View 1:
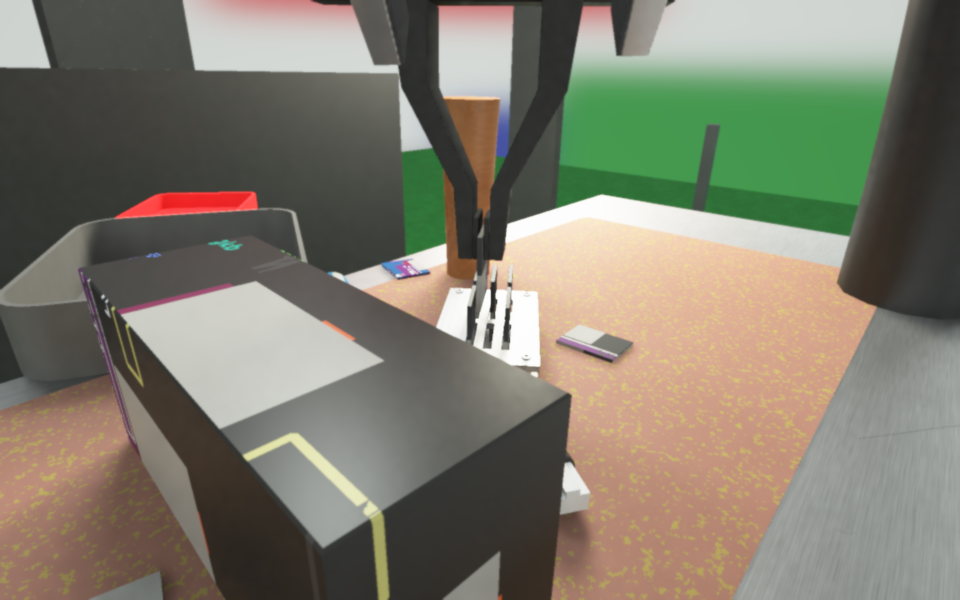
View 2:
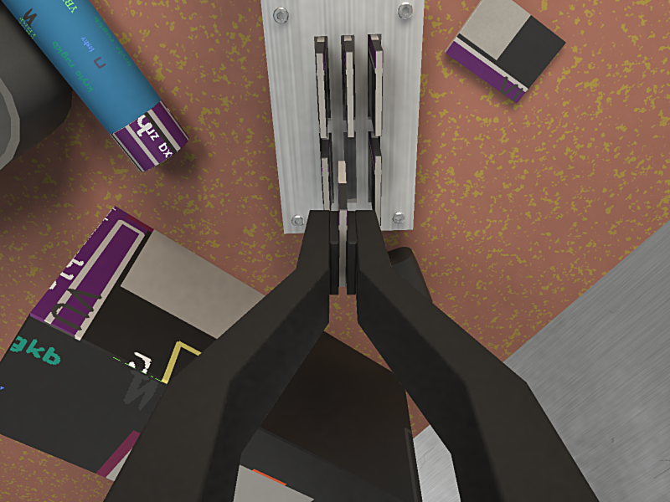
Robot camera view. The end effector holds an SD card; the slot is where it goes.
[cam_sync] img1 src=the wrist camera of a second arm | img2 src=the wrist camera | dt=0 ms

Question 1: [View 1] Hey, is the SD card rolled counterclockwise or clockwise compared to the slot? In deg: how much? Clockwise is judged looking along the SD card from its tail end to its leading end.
clockwise, 2°

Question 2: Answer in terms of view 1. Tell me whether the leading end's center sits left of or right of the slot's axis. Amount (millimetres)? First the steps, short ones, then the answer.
Leading end at [481, 300], slot at [489, 335]
Gap along the axis ≈ 17.7 mm
Pushed straight in, it lands at [481, 336]
Its miss has a component of 7.8 px left
Scale that way ≈ 2.22 px/mm
Offset = 7.8 / 2.22 = 3.5 mm
Answer: left, 3.5 mm

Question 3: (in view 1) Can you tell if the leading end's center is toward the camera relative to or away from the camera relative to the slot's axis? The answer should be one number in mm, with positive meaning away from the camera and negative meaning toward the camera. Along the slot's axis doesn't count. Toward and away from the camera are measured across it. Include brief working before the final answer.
View 1: leading end at [481, 300], slot at [489, 335]
View 2: leading end at [341, 196], slot at [350, 168]
Let g be the gap along the axis, d the offset away from view 1's camera, and s the offset to the right in view 1
s ≈ -3.5 mm
In view 1 it looks 15.0 mm out along the axis: 0.89 g + 0.45 d = 15.0
In view 2 it looks 8.5 mm out along the axis: 0.39 g - 0.92 d - 0.02 s = 8.5
Solving: g = 17.7 mm, d = -1.7 mm
Answer: -1.7
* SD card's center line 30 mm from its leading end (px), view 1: [483, 234]
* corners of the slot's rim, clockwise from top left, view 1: [486, 322], [495, 323], [491, 349], [482, 348]
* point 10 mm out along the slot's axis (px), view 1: [489, 315]
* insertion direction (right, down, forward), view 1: [-0.02, 0.92, 0.39]
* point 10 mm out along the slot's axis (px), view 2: [351, 180]
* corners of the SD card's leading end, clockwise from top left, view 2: [338, 160], [345, 160], [344, 229], [337, 229]
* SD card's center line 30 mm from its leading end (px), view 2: [342, 246]
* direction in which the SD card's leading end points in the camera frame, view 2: [0.00, -0.52, 0.85]
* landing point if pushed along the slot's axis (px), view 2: [340, 174]
